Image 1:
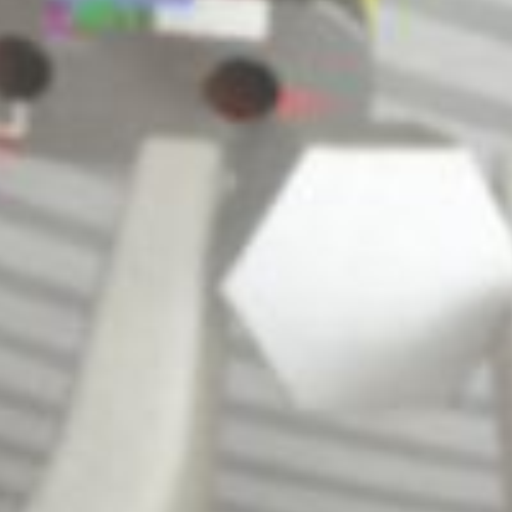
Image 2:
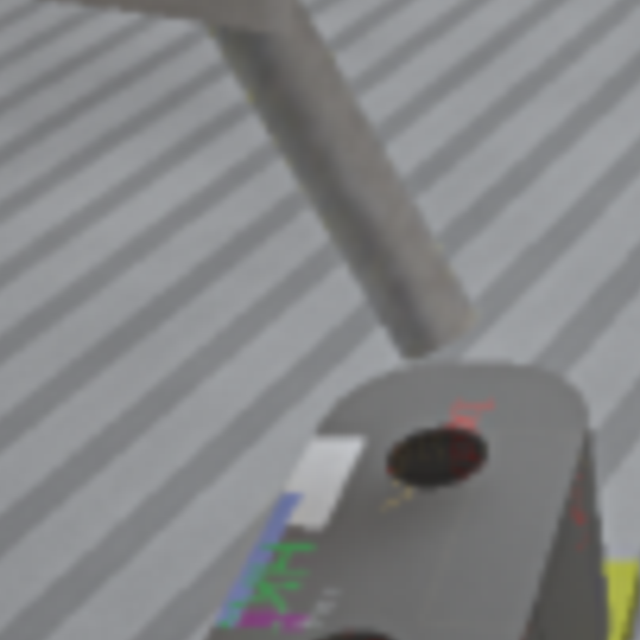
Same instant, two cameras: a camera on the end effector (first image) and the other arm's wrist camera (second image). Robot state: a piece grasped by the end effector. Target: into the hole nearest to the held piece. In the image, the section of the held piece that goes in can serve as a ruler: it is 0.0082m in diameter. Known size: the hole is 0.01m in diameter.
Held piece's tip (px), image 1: (260, 152)
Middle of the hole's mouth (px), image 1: (242, 90)
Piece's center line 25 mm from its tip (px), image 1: (297, 193)
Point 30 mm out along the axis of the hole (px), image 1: (229, 236)
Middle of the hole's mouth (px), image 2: (437, 456)
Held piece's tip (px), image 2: (441, 337)
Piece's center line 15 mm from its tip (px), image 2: (357, 192)
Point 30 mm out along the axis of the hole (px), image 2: (384, 165)
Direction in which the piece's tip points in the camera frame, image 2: [0.46, 0.81, 0.37]
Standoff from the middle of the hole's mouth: 12 mm
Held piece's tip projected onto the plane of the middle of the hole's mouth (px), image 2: (458, 440)
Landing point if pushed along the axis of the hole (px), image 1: (263, 101)
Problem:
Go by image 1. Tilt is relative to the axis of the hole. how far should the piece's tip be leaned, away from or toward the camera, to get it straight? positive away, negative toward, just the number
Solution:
-25°
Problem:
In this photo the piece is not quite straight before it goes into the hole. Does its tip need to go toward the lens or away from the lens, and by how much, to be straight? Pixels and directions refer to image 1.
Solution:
Toward the lens, 25°
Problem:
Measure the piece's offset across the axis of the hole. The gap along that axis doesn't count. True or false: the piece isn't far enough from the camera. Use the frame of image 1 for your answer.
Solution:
False
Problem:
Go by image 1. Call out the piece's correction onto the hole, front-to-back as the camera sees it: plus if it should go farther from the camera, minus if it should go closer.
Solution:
-1 mm
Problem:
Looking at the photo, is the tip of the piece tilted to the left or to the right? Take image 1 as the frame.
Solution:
To the left.
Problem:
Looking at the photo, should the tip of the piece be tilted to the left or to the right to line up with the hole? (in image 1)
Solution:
To the right.
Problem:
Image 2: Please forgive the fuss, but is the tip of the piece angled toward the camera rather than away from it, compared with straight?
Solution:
Yes
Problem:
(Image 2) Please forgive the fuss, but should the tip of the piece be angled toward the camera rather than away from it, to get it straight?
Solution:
No
